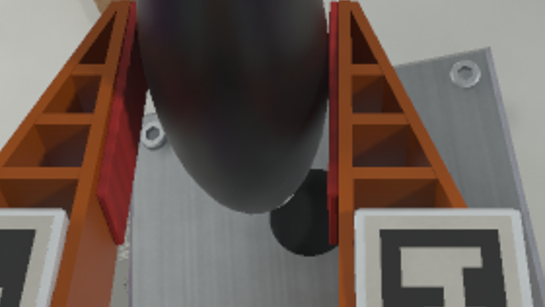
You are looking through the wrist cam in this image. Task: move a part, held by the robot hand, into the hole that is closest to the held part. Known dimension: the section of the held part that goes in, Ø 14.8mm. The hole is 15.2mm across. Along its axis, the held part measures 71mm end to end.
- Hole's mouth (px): (311, 211)
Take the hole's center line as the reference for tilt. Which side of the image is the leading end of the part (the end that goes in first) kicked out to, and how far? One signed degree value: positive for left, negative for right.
11°
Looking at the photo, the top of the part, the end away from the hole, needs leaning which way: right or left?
left
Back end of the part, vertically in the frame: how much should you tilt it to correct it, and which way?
3°, down
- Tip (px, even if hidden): (257, 170)
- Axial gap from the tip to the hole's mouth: 13.6 mm
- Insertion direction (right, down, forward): [0.19, 0.55, 0.82]
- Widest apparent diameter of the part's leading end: 87 px
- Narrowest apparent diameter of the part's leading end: 80 px
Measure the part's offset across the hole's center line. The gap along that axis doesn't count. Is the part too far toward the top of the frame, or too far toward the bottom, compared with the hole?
Too far toward the top
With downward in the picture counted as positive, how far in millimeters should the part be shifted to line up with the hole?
+2.9 mm
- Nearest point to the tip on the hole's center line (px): (293, 185)
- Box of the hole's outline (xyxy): [269, 169, 355, 256]
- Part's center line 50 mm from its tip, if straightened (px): (151, 30)
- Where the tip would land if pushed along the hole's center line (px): (278, 197)
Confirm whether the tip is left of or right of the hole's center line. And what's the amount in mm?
Left, 6.1 mm
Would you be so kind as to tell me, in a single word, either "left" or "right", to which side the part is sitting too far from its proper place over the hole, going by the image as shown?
left
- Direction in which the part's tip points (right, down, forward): [0.00, 0.60, 0.80]
